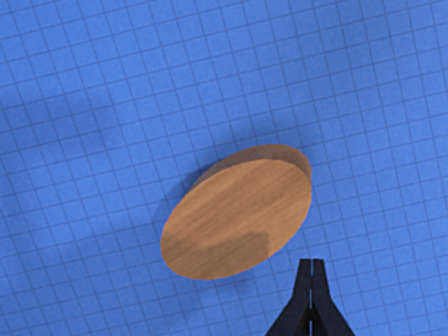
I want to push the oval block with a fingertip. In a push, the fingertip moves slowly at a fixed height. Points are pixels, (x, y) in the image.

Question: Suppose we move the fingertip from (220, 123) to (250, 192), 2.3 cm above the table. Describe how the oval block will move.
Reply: It slides, and turns clockwise by about 20° (seen from above).
